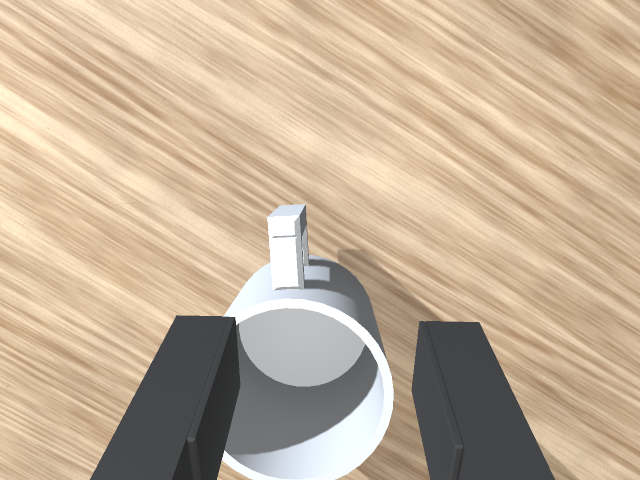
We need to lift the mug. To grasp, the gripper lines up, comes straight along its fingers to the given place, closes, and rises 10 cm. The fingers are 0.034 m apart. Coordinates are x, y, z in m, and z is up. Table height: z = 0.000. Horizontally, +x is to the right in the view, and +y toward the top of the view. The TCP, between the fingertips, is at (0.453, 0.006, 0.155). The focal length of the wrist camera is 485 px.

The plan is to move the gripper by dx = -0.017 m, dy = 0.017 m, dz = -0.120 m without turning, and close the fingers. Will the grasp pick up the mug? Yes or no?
Yes

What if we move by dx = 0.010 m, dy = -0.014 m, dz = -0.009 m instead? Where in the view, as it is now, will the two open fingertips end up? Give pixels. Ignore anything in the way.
(293, 399) and (452, 403)

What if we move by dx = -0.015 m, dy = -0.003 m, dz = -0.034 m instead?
(206, 310) and (335, 313)

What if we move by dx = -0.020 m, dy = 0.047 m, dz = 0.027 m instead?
(28, 78) and (304, 82)
